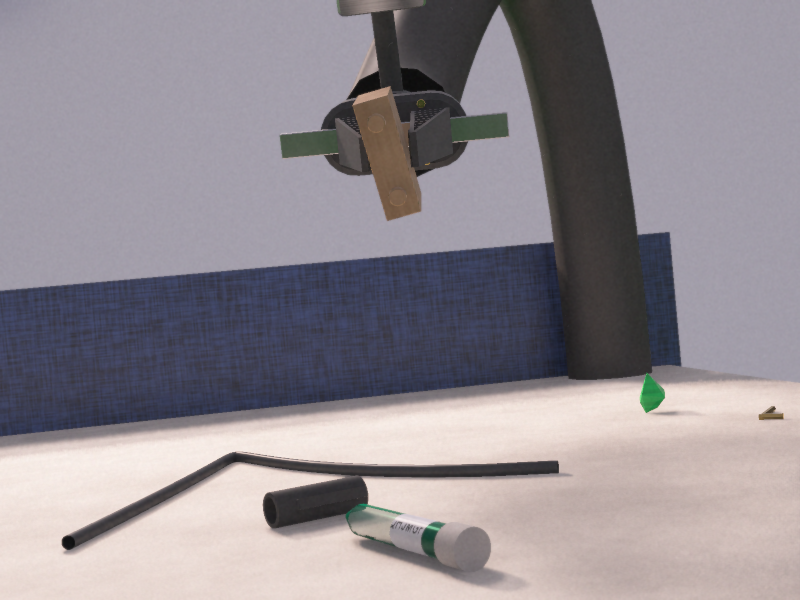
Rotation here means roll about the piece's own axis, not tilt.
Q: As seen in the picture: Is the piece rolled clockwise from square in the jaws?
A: No
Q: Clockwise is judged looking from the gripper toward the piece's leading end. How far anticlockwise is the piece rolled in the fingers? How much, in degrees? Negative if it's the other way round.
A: -11
